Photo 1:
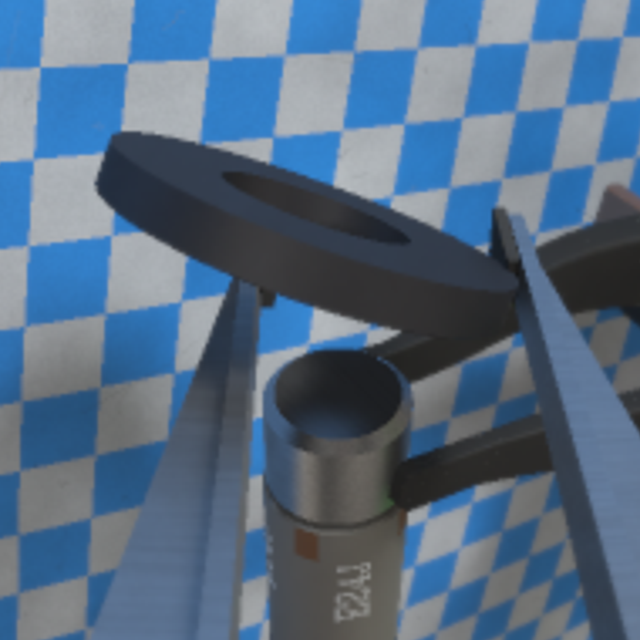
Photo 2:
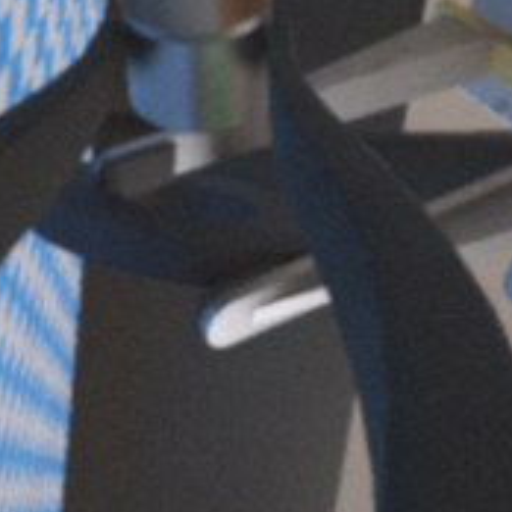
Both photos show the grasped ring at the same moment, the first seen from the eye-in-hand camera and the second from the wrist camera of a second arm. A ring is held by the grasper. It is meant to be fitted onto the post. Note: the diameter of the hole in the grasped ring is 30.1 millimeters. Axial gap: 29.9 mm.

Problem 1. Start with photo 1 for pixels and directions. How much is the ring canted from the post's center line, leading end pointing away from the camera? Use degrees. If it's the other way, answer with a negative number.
-29

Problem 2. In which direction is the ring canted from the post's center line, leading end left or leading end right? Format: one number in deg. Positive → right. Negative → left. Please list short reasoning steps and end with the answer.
Leading end at [299, 252]
10 mm back along its center line: [322, 191]
If it were straight, that would be at [298, 199]
The difference has a component of 22.9 px right
At about 6.8 px/mm, that's 22.9 / 6.8 = 3.4 mm
Its back end leans asin(3.4 / 10) = 20° that way, so its leading end points left
=> -20

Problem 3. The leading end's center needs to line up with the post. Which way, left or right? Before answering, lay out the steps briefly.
Leading end at [299, 252], post at [338, 392]
Gap along the axis ≈ 29.9 mm
Pushed straight on, it lands at [301, 390]
Its miss has a component of 37.0 px left
Scale that way ≈ 6.05 px/mm
Offset = 37.0 / 6.05 = 6.1 mm
=> Right
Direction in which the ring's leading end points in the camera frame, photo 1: [-0.34, 0.94, 0.00]
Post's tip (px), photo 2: [200, 95]
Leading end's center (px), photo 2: [188, 198]
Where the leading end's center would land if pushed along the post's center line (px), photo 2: [182, 79]

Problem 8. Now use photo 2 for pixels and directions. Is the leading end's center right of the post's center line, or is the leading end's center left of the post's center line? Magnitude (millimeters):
3.2 mm left

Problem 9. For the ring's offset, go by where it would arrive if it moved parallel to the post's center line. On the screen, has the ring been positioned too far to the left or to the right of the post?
It has been positioned too far to the left.
